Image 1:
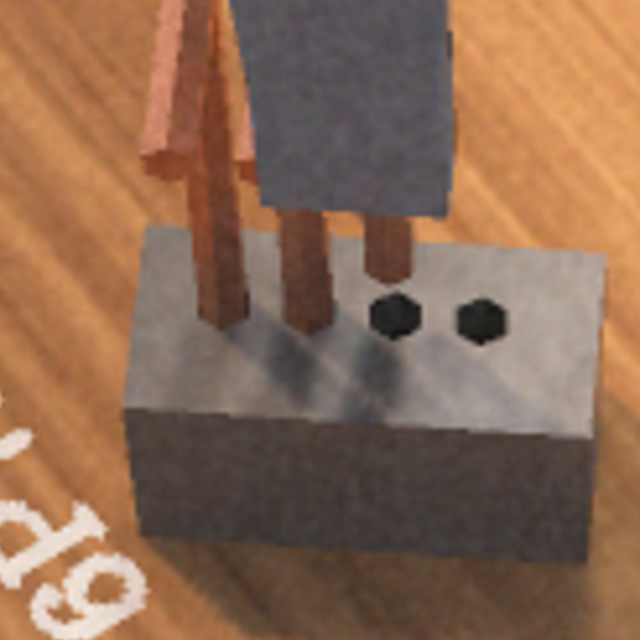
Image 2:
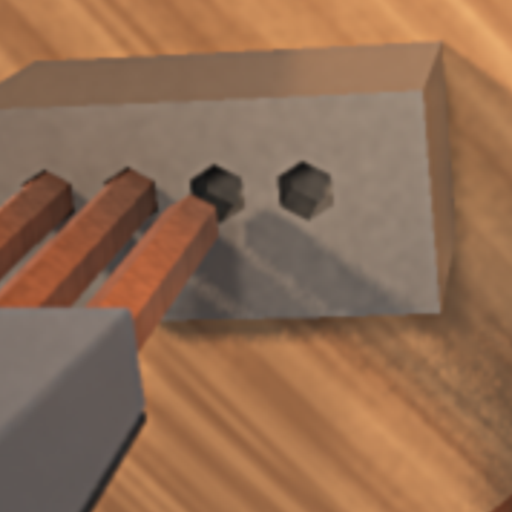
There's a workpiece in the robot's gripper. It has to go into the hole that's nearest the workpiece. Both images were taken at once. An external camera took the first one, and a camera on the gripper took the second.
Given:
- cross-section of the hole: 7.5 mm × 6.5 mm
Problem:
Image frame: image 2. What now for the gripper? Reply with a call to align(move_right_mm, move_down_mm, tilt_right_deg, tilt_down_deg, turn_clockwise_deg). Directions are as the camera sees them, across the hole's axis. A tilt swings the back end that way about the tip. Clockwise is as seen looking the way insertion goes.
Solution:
align(0.4, 0.0, 0, 0, 0)

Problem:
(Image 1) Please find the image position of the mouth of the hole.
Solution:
(395, 316)

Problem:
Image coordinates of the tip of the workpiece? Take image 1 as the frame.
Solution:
(390, 266)

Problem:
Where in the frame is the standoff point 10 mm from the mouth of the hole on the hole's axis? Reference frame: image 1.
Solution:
(393, 270)

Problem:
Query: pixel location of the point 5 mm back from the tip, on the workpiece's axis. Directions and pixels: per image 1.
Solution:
(388, 243)

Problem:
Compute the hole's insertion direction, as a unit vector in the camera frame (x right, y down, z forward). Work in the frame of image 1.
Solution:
[0.00, 0.39, 0.92]

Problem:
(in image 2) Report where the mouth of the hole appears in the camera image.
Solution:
(217, 194)

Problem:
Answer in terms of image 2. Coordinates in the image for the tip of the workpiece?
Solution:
(193, 221)

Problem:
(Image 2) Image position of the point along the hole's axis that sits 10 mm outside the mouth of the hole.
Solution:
(198, 219)

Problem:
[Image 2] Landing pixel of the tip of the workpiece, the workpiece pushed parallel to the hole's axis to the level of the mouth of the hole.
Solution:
(214, 194)

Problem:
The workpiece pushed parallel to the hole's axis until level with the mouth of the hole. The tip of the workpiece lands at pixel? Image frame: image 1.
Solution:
(392, 315)
